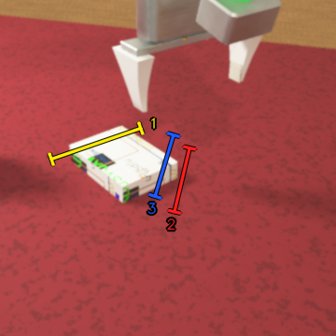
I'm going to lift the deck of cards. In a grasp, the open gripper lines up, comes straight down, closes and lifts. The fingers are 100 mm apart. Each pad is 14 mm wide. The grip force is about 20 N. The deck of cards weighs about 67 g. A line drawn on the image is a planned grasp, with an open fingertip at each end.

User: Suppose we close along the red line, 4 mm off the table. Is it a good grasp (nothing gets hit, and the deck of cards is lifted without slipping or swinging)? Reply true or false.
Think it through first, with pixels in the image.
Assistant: Open fingertips: (174, 211) and (189, 147)
Way in: clear.
The fingers overlap it by 12 mm from their tips.
They only catch its edge, so the first finger pushes it aside.
Answer: false
